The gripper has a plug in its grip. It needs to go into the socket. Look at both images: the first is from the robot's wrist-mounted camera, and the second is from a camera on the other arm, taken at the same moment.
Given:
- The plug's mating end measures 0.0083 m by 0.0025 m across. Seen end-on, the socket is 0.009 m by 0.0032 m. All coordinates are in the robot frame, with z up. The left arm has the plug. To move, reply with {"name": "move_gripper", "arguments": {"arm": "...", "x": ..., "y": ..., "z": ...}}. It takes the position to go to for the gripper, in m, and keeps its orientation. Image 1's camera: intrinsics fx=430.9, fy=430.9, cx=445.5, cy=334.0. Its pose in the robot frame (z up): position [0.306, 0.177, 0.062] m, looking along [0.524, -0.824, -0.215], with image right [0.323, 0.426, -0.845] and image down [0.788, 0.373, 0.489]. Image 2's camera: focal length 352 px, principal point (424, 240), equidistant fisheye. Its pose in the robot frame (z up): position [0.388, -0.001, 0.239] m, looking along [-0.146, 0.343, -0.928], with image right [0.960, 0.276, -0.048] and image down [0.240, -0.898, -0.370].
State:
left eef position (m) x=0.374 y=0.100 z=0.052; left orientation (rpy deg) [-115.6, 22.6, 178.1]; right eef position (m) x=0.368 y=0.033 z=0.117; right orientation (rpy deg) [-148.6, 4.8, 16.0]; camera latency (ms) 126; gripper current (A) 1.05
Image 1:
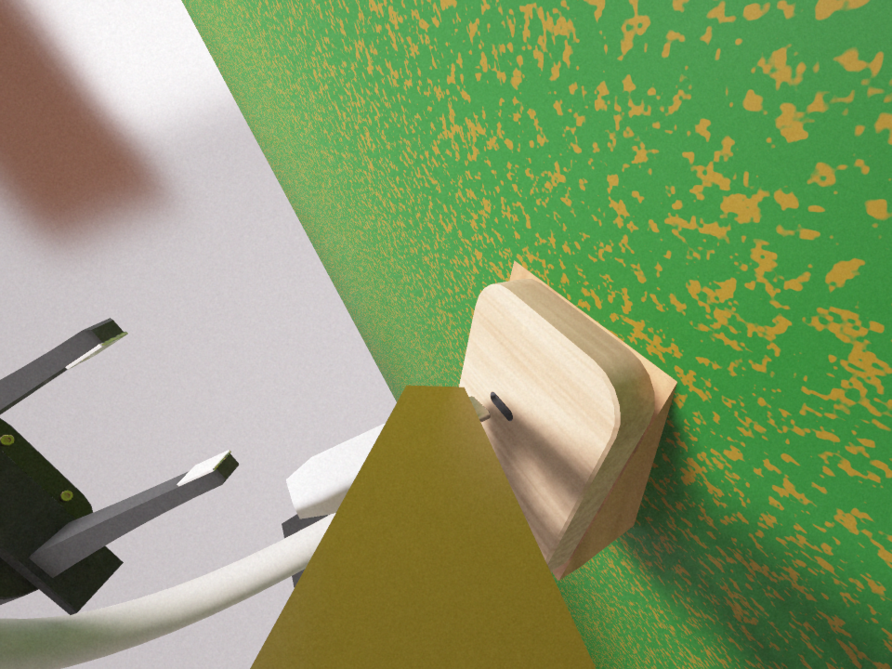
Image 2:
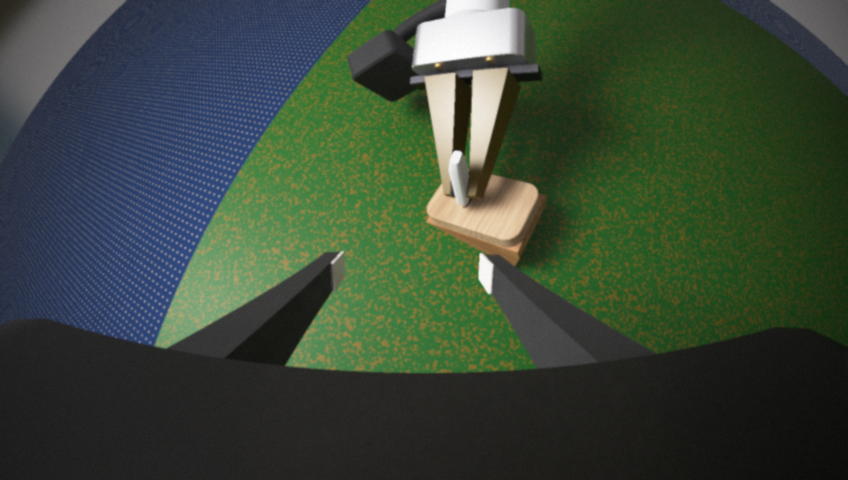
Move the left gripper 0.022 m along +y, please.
{"name": "move_gripper", "arguments": {"arm": "left", "x": 0.374, "y": 0.122, "z": 0.052}}
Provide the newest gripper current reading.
1.05 A
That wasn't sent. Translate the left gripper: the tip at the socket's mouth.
{"name": "move_gripper", "arguments": {"arm": "left", "x": 0.375, "y": 0.103, "z": 0.048}}
